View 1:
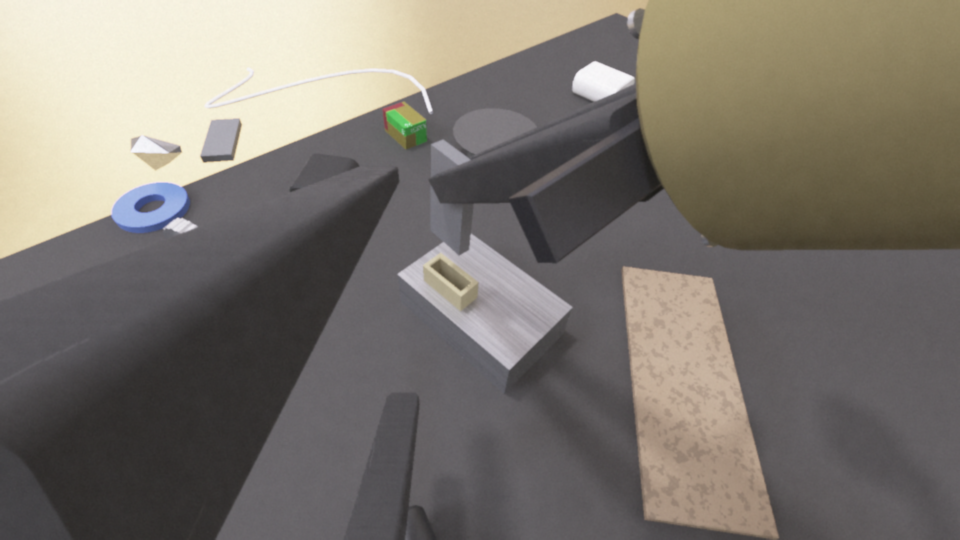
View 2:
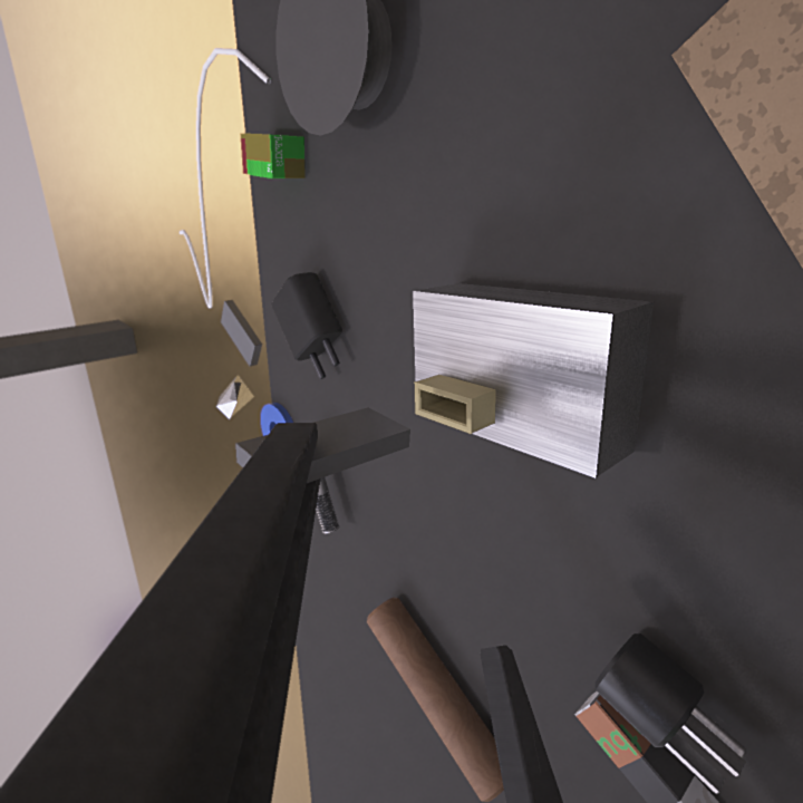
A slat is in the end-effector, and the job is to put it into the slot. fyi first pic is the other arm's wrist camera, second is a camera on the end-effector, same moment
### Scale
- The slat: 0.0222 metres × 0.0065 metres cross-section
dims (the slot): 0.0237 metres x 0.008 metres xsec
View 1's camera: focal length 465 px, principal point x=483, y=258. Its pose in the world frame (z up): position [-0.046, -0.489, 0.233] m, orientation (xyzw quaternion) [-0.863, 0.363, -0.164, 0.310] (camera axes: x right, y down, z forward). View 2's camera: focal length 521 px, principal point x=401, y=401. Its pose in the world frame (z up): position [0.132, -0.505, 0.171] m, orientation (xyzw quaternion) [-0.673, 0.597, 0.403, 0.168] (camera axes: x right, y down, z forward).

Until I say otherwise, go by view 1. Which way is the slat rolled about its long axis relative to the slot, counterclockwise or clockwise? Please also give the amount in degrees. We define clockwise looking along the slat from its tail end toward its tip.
5° clockwise

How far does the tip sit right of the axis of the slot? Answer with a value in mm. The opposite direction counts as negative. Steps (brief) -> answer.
Tip at x=449, y=240, slot at x=450, y=273
Gap along the axis ≈ 25.6 mm
Pushed straight in, it lands at x=449, y=273
Its miss has a component of 1.1 px left
Scale that way ≈ 1.89 px/mm
Offset = 1.1 / 1.89 = 0.6 mm
So: -0.6

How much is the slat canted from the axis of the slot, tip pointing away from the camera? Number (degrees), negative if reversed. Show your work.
Tip at x=449, y=240
30 mm back along its center line: x=451, y=191
If it were straight, that would be at x=449, y=193
The difference has a component of 1.8 px away from the camera
At about 1.5 px/mm, that's 1.8 / 1.5 = 1.2 mm
Its tail end leans asin(1.2 / 30) = 2° that way, so its tip points towards the camera
So: -2

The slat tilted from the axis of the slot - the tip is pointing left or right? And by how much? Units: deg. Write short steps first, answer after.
Tip at x=449, y=240
30 mm back along its center line: x=451, y=191
If it were straight, that would be at x=449, y=193
The difference has a component of 2.3 px right
At about 2.27 px/mm, that's 2.3 / 2.27 = 1.0 mm
Its tail end leans asin(1.0 / 30) = 2° that way, so its tip points left
So: 2° left
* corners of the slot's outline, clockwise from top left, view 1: x=429, y=265, x=440, y=257, x=471, y=282, x=460, y=290
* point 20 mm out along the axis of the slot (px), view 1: x=450, y=248
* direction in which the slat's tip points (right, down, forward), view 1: [-0.09, 0.68, 0.72]
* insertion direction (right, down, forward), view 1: [-0.06, 0.66, 0.75]
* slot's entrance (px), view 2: x=441, y=406
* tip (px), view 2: x=388, y=426
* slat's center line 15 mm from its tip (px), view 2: x=353, y=437
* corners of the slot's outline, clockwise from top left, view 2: x=419, y=389, x=465, y=404, x=465, y=425, x=419, y=409
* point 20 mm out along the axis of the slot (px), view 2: x=401, y=421
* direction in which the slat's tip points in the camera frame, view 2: [0.75, -0.21, 0.63]
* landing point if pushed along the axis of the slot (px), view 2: x=440, y=406
